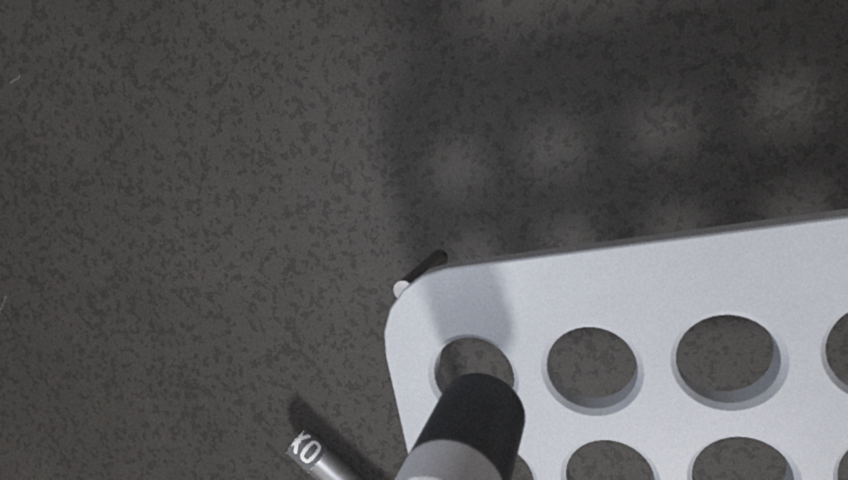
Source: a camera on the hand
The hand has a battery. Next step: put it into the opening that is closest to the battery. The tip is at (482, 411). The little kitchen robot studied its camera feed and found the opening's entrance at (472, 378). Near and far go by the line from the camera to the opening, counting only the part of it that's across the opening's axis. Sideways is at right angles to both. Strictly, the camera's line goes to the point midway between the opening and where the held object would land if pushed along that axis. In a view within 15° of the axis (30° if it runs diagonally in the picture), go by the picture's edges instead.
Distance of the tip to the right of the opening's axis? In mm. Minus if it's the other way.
5
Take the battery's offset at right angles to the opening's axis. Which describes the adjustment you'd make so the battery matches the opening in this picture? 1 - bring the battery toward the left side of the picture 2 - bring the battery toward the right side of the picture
1
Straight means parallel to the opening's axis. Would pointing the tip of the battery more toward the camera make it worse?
Yes
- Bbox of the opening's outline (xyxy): [432, 339, 513, 415]
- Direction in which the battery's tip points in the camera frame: [0.30, -0.24, 0.92]
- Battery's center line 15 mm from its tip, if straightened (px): (466, 451)
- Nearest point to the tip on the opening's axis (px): (460, 401)
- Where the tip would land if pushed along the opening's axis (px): (491, 387)
